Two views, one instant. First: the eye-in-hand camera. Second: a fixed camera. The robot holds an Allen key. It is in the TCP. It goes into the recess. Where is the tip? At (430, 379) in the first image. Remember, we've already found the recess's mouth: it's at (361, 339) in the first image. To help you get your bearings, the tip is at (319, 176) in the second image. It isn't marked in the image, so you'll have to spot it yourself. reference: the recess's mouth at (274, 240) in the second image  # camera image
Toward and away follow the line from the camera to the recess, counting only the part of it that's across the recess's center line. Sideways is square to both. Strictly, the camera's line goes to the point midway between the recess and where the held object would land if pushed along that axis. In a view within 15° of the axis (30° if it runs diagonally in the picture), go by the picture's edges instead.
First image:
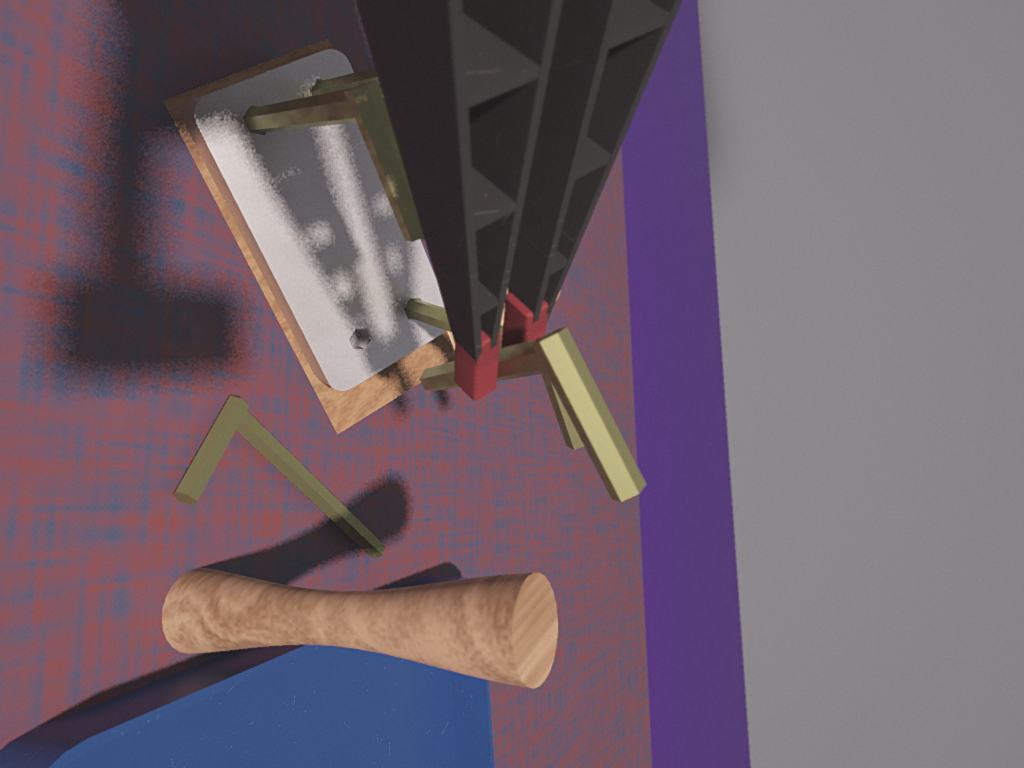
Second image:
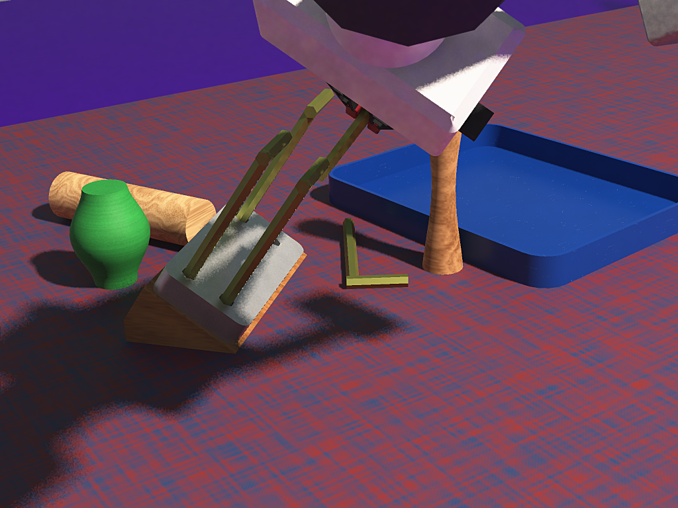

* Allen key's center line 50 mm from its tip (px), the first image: (492, 366)
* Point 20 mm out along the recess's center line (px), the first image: (387, 351)
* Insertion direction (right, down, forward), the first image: [-0.57, -0.23, 0.79]
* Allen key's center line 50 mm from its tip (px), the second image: (361, 121)
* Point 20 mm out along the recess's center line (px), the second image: (293, 214)
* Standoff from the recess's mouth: 0.0454 m
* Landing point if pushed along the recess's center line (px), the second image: (276, 238)
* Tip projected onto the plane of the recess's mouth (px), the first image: (365, 348)
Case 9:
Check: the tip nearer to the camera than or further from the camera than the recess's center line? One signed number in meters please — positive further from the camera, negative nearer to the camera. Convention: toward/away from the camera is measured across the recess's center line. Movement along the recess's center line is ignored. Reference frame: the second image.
0.0033
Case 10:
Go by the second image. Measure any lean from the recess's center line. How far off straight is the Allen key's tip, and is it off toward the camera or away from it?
21.2°, away from the camera
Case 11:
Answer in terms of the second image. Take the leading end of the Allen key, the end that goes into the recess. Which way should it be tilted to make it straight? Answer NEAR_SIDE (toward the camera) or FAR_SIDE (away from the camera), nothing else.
NEAR_SIDE
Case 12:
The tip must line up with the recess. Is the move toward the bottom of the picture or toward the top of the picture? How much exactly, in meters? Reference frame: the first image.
Up, 0.0021 m
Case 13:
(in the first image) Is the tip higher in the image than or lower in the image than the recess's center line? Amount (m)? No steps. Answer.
Lower, 0.0021 m
